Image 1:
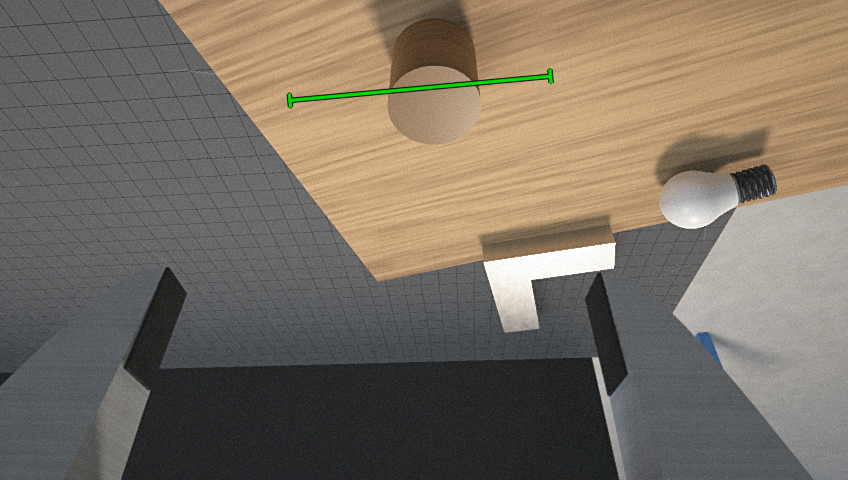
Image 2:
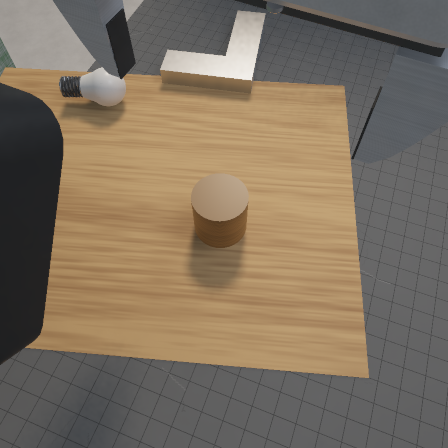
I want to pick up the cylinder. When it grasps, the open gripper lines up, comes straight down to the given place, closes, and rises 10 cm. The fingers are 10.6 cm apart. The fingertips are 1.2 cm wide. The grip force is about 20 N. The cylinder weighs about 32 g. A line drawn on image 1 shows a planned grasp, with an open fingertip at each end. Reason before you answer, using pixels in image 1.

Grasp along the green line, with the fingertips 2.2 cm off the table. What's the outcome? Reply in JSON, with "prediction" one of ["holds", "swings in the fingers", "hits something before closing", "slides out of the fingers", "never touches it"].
Open fingertips: (289, 100) and (550, 76)
Way in: clear.
The fingers overlap it by 1.3 cm from their tips.
Width at the pads: 3.5 cm
Once gripped, the pads press on it head-on.
Weight: about 32 g
Center of mass: (434, 82), 0.1 cm horizontally from the middle of where it's gripped
The pads can hold that.
Answer: {"prediction": "holds"}
